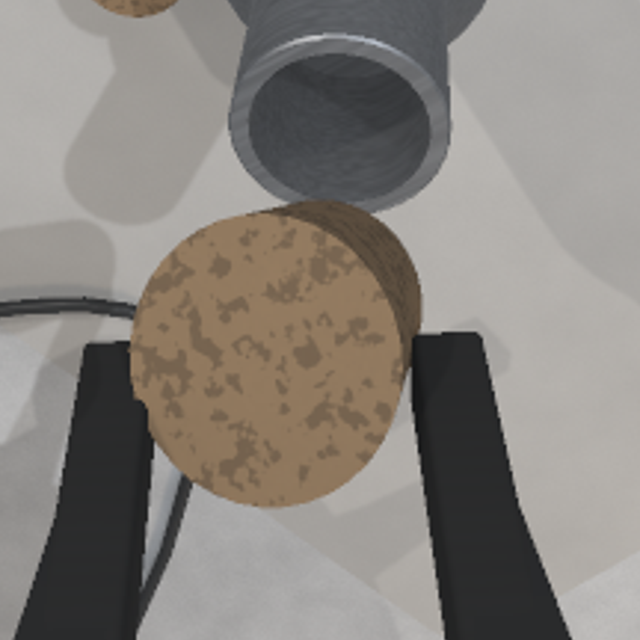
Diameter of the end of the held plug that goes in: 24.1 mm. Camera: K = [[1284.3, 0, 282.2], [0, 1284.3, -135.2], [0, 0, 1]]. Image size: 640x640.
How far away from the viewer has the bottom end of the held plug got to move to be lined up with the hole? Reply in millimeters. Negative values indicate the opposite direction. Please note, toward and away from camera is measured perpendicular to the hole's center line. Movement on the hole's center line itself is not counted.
-1.9
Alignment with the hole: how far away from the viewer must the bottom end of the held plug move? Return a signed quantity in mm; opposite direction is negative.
-1.9
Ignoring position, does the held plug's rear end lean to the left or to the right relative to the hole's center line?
left
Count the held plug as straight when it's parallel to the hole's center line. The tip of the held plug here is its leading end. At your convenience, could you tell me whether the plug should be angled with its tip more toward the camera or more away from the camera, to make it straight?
Toward
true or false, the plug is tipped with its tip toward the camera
false
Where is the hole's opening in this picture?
[338, 130]
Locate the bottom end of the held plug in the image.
[322, 302]
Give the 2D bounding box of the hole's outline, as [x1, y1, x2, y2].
[248, 54, 430, 202]
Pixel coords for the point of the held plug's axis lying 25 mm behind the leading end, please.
[274, 347]
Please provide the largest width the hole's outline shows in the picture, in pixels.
183 px
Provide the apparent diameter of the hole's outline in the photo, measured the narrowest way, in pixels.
148 px
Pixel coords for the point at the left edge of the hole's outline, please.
[248, 121]
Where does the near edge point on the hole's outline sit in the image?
[345, 54]
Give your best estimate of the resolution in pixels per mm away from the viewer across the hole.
6.1
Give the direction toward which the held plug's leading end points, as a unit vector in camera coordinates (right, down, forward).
[0.21, 0.16, 0.96]
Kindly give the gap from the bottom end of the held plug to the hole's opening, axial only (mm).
29.3 mm
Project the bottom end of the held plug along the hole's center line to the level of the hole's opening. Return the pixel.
[336, 141]
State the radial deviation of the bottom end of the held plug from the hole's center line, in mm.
1.9 mm
